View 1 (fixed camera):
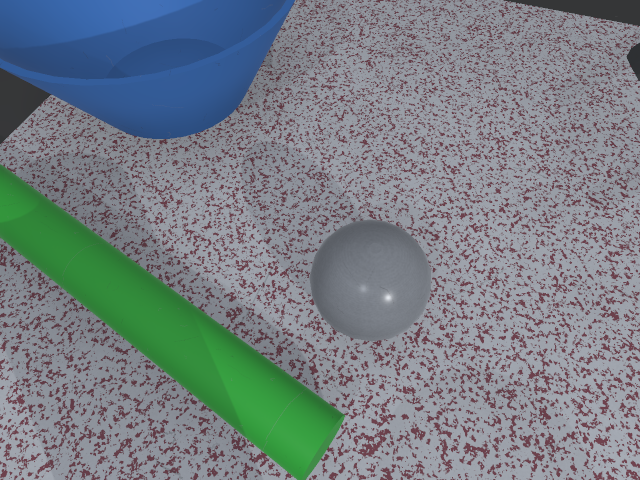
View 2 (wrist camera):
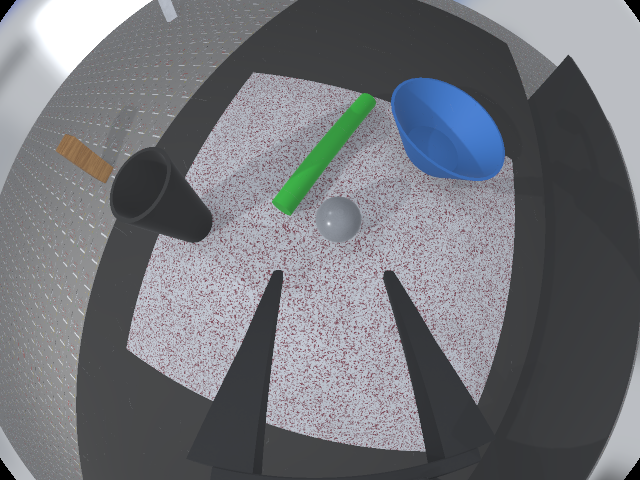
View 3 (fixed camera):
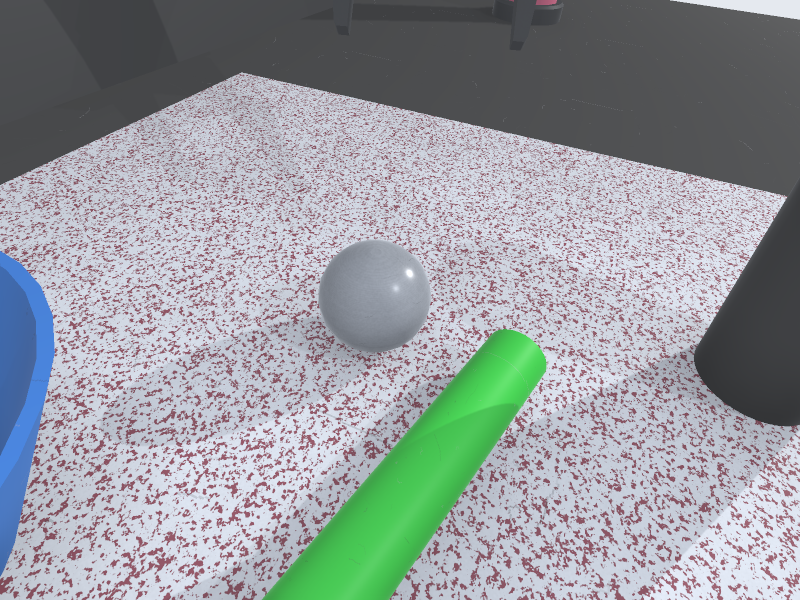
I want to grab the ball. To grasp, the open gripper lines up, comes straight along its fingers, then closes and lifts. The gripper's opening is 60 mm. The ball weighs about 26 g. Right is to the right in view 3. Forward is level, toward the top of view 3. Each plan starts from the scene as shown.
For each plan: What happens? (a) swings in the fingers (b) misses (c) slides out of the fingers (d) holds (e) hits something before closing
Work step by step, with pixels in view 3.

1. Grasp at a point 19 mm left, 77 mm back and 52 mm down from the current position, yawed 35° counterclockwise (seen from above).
Open fingertips: (276, 311) and (442, 256)
Their height above the table: 46 mm
Way in: clear.
Between the pads: nothing. They close 4 mm to the side of it.
Answer: b

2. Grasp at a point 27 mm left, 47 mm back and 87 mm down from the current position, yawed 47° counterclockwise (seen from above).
Open fingertips: (289, 328) and (402, 266)
Their height above the table: 11 mm
Way in: clear.
The fingers overlap it by 12 mm from their tips.
They meet a corner or a slope.
That's too steep for friction to hold.
Answer: c

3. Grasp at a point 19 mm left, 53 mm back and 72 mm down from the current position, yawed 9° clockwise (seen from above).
Open fingertips: (298, 263) and (444, 295)
Their height above the table: 26 mm
Way in: clear.
The fingers overlap it by 16 mm from their tips.
Width at the pads: 41 mm
Once gripped, the pads press on it about 15° from head-on.
Weight: about 26 g
Center of mass: (375, 296)
The pads can hold that.
Answer: d

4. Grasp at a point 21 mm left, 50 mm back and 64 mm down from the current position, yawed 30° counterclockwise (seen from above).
Open fingertips: (288, 275) and (434, 240)
Their height above the table: 35 mm
Way in: clear.
The fingers overlap it by 6 mm from their tips.
They meet a corner or a slope.
That's too steep for friction to hold.
Answer: c

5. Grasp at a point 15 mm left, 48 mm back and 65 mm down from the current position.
Open fingertips: (304, 249) and (457, 264)
Their height above the table: 33 mm
Way in: clear.
The fingers overlap it by 7 mm from their tips.
They meet a corner or a slope.
That's too steep for friction to hold.
Answer: c
